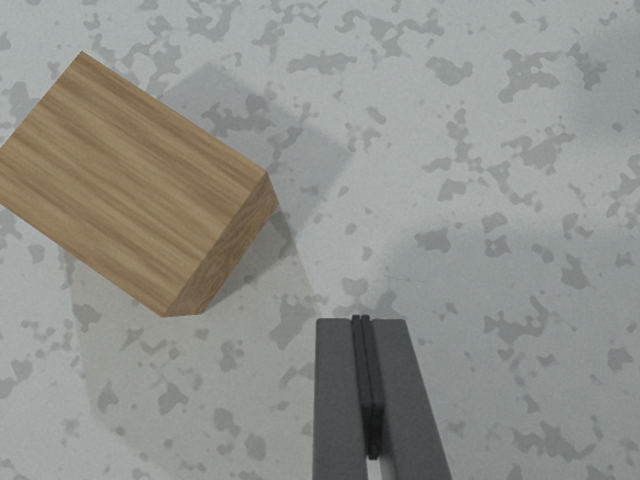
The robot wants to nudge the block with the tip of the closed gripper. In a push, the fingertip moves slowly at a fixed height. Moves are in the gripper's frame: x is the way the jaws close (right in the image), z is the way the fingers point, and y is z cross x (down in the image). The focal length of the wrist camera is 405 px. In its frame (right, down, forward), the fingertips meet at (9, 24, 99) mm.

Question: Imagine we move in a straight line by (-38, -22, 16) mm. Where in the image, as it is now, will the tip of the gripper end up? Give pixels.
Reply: (208, 228)

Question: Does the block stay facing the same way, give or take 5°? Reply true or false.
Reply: true

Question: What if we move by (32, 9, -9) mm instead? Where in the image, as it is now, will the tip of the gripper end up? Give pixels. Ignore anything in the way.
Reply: (496, 395)
